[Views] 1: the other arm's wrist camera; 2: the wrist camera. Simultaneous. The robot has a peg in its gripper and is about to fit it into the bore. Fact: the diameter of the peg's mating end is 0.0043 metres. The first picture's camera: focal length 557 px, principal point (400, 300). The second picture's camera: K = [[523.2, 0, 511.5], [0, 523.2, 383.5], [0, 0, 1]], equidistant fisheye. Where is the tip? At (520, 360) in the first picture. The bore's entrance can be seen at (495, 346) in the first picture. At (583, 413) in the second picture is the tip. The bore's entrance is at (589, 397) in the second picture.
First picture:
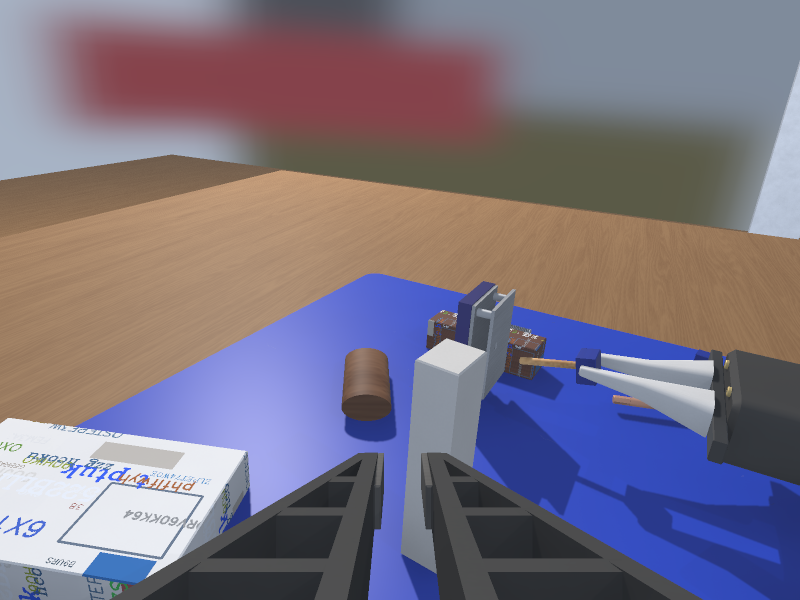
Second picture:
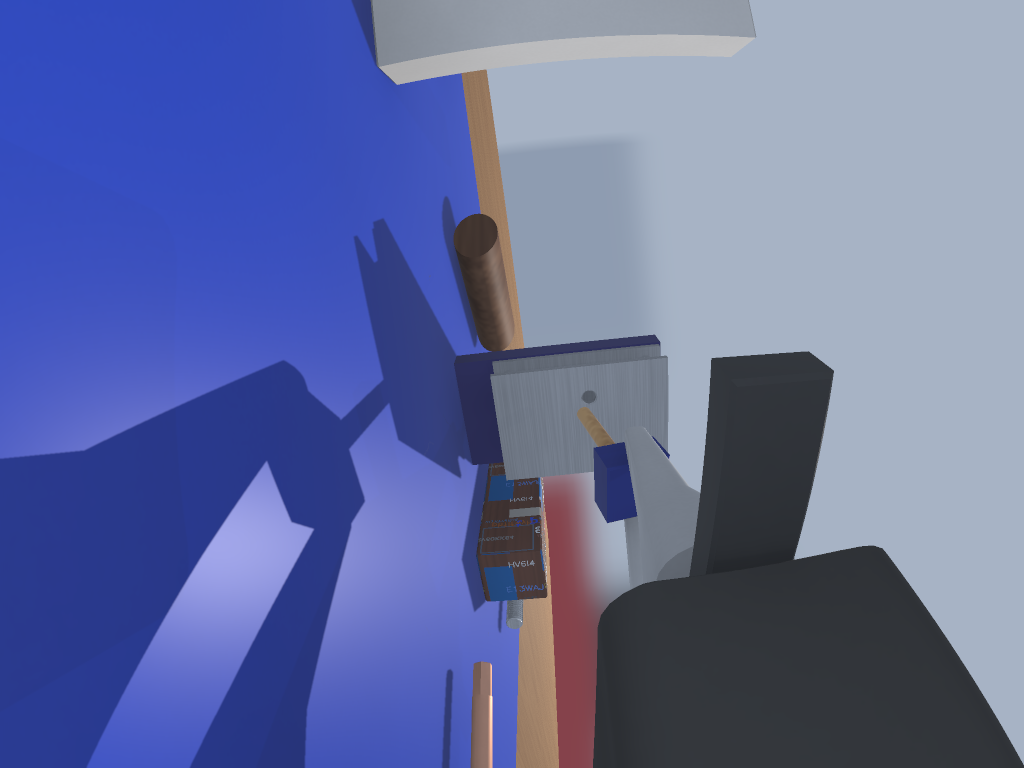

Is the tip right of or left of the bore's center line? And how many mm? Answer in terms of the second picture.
left, 2.9 mm
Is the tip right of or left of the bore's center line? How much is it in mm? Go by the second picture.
left, 2.9 mm
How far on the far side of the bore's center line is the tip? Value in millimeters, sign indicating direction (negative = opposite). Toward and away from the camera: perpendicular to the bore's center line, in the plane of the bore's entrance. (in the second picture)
-3.4
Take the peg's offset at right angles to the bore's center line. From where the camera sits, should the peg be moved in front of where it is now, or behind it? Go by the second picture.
behind
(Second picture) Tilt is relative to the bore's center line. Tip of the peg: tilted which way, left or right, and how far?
12° to the left
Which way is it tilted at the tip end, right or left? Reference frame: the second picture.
left
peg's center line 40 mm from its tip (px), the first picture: (590, 366)
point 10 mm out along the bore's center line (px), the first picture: (511, 350)
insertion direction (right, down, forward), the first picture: [-0.88, -0.22, 0.41]
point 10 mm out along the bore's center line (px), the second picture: (592, 410)
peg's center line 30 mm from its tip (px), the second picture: (618, 461)
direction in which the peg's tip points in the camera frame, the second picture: [-0.17, -0.36, 0.92]
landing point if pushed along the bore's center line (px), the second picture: (578, 390)
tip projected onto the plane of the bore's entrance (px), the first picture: (493, 352)
